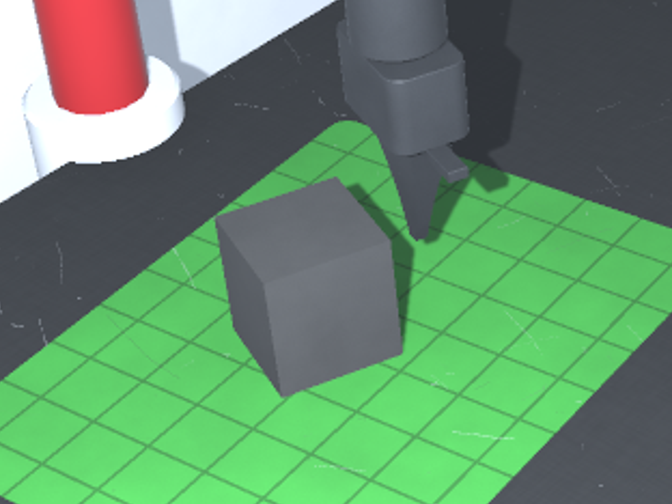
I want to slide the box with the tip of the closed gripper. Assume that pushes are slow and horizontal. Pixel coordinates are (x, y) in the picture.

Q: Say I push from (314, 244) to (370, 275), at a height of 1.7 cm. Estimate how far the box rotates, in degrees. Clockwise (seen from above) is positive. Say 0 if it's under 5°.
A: 40
